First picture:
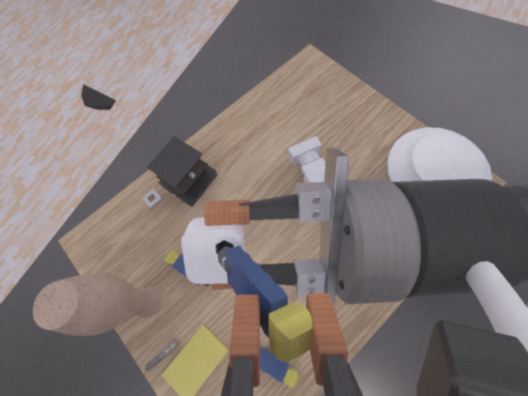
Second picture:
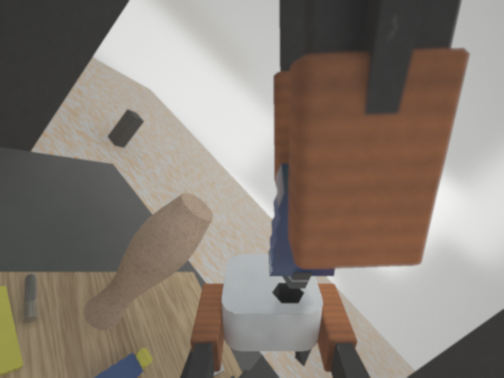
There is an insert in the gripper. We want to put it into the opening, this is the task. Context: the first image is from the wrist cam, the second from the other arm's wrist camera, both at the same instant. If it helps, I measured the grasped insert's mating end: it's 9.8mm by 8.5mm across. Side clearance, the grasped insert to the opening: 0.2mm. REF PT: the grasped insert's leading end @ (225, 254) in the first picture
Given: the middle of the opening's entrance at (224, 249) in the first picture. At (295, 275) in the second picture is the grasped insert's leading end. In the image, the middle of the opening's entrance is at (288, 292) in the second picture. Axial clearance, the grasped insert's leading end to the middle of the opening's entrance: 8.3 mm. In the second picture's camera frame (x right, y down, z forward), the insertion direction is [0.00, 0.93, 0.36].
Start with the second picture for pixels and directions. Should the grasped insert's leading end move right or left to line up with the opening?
Left
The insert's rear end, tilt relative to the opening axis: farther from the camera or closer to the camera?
Closer
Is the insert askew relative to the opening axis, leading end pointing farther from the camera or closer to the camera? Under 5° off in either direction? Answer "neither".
Farther
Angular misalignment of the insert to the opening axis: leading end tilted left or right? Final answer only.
Left
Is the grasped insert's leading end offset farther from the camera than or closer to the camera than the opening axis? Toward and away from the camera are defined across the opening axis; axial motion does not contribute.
Closer
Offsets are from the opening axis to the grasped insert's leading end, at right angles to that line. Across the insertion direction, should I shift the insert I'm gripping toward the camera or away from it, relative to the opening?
I should shift it away from the camera.
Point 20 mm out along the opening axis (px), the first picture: (219, 272)
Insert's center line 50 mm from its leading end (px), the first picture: (282, 322)
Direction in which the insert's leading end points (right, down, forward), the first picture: [-0.51, -0.31, 0.80]
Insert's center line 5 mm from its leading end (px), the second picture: (298, 269)
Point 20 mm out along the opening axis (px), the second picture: (291, 241)
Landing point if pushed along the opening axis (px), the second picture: (294, 295)
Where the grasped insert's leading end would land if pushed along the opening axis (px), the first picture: (227, 245)
